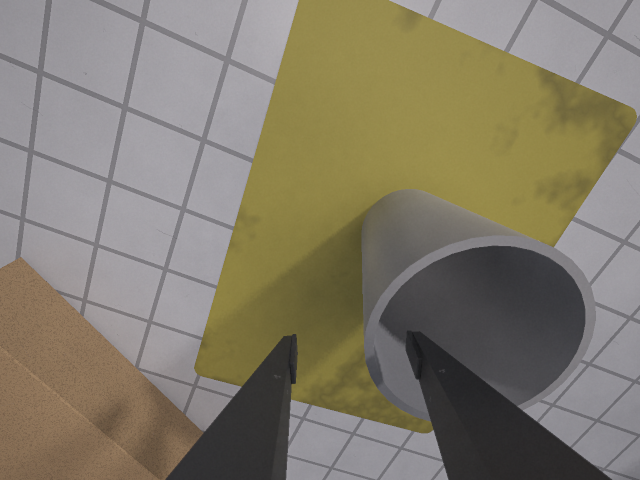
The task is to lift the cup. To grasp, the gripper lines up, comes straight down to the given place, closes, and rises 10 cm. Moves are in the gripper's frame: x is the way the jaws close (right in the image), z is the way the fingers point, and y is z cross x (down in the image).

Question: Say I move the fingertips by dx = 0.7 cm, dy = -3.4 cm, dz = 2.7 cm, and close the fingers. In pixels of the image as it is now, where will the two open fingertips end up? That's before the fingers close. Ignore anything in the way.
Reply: (312, 226) and (411, 223)

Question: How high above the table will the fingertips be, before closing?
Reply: 8.3 cm

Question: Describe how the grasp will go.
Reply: A finger hits the cup on the way in.

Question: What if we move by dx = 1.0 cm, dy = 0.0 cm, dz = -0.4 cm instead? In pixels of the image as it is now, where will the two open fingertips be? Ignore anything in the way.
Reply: (326, 349) and (438, 345)

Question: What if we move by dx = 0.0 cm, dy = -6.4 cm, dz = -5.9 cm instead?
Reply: (250, 238) and (536, 228)

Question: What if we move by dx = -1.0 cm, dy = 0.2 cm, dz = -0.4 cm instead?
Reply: (267, 354) and (378, 351)

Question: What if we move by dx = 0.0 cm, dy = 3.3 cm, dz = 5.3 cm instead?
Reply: (305, 330) and (378, 328)

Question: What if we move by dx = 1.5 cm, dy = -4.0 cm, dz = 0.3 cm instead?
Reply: (335, 235) and (455, 231)

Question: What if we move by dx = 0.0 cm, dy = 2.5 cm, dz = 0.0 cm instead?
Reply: (300, 396) and (402, 392)

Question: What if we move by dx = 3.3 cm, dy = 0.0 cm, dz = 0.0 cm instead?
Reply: (389, 340) and (498, 336)
